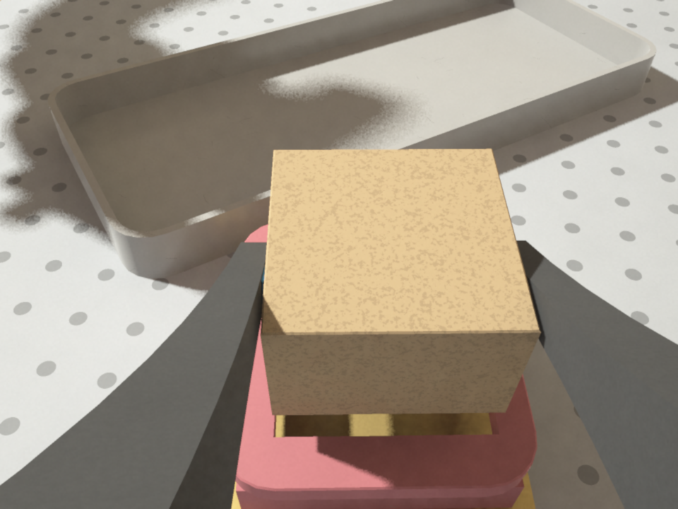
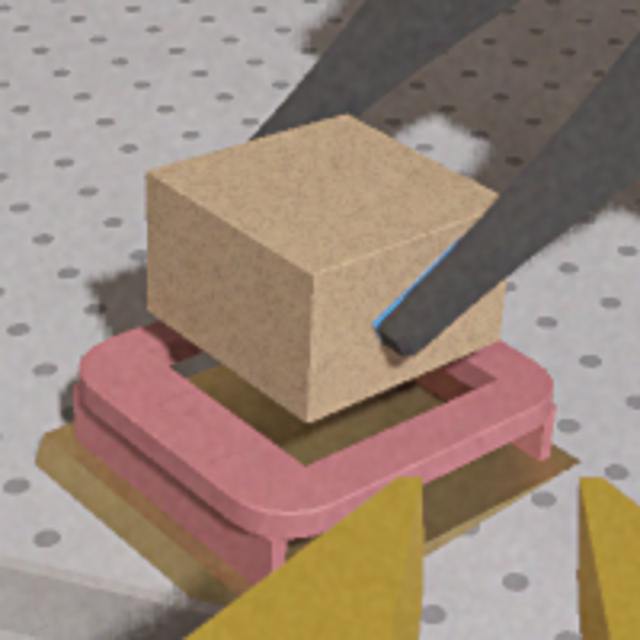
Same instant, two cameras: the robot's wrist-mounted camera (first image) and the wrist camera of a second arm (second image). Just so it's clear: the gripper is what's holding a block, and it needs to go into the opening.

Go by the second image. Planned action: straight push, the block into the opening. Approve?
Yes. It's lined up and straight, so push it straight in.
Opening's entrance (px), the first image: (379, 339)
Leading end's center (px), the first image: (381, 318)
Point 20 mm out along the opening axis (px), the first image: (385, 288)
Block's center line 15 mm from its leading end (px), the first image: (386, 277)
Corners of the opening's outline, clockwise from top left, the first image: (282, 262), (466, 260), (499, 434), (273, 437)
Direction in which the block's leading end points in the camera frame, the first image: [-0.01, 0.65, 0.76]
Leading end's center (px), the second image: (324, 326)
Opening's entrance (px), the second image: (323, 365)
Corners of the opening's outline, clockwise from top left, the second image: (146, 350), (338, 280), (498, 379), (305, 466)
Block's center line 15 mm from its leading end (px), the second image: (328, 257)
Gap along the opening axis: 9 mm
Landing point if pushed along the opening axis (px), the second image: (322, 365)
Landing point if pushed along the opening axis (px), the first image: (379, 339)
